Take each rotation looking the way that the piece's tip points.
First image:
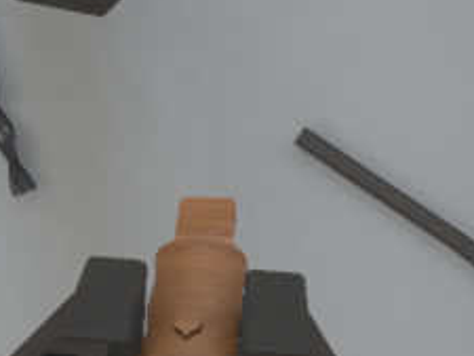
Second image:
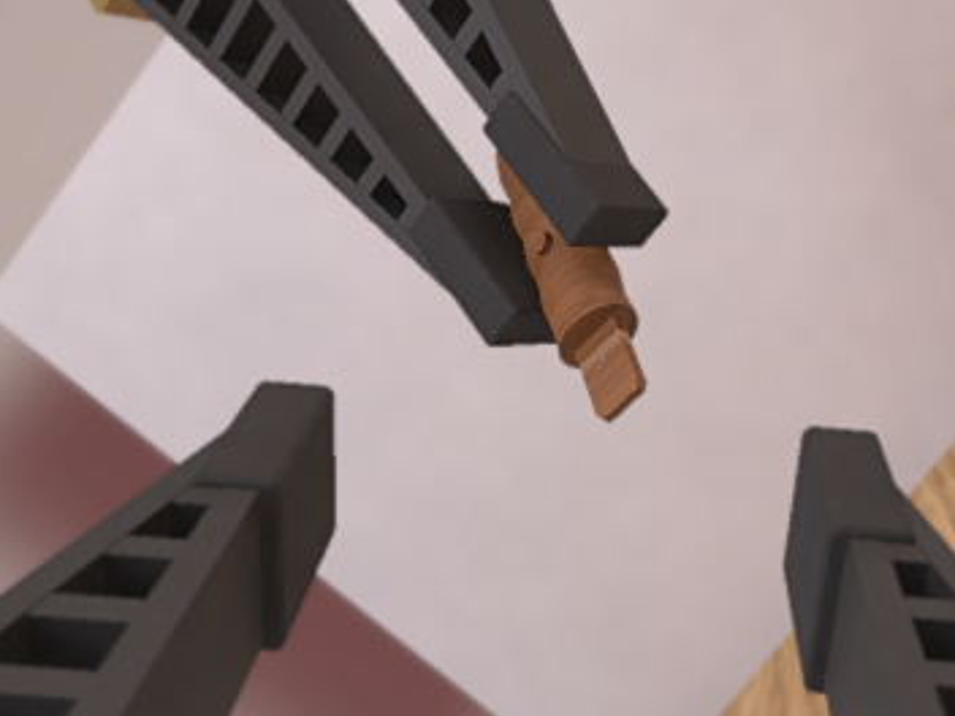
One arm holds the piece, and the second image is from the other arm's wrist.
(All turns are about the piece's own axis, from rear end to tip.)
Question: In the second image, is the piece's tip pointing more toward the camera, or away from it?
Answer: toward
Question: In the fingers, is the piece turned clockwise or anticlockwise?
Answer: anticlockwise
